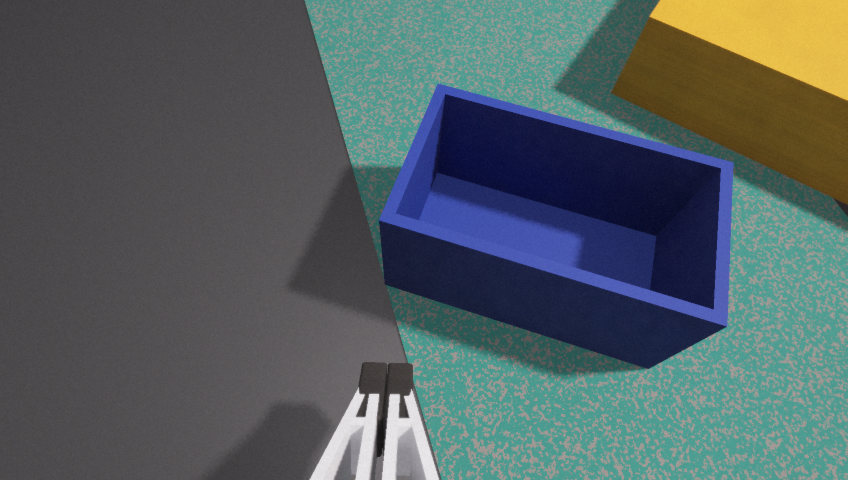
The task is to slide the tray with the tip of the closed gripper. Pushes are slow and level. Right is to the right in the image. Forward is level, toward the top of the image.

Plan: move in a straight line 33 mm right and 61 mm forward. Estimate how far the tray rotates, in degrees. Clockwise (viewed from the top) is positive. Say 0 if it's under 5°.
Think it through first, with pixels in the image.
The push goes from [387, 380] to [489, 200].
In the image, it goes mostly up.
The center of mass is at [541, 234]. Projected to the push's height, it's at [555, 207].
The push's line passes left of the center of mass.
Pushing up, left of the center of mass, turns it clockwise.
Answer: 19

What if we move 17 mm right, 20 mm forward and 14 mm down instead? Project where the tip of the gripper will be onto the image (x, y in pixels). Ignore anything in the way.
[443, 329]

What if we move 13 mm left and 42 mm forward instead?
[350, 249]

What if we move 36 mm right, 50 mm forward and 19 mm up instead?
[513, 198]
